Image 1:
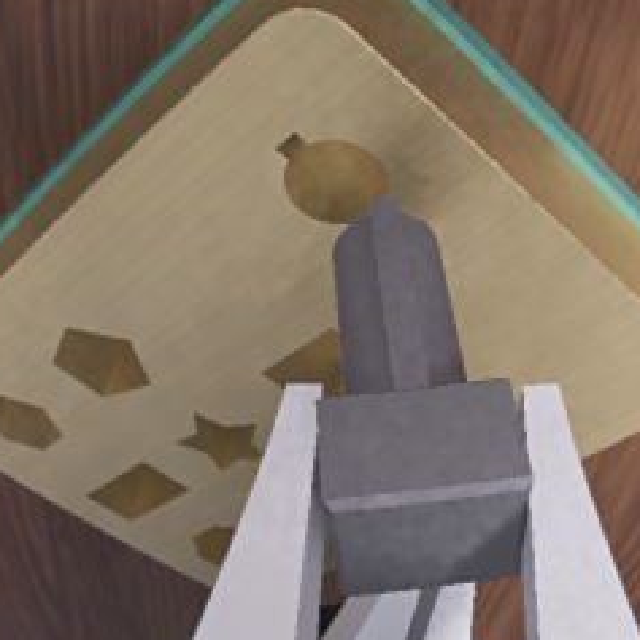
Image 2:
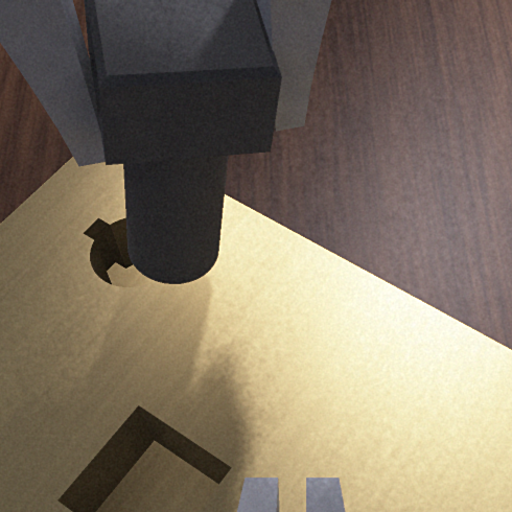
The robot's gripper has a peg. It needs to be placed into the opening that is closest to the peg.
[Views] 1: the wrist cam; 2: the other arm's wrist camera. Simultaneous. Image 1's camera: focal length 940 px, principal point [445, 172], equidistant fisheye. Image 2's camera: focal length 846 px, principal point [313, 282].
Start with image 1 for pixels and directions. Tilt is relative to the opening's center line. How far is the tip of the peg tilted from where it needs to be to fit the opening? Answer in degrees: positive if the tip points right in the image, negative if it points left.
-10°
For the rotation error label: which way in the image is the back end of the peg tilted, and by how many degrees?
Right, 10°
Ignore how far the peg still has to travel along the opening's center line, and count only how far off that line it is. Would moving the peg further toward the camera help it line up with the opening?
Yes
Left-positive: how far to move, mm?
9.0 mm
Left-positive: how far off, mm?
-9.0 mm
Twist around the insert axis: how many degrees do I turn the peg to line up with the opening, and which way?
42°, counterclockwise
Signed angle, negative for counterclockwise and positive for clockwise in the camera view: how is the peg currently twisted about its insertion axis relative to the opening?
42°
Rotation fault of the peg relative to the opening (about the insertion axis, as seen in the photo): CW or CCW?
CW
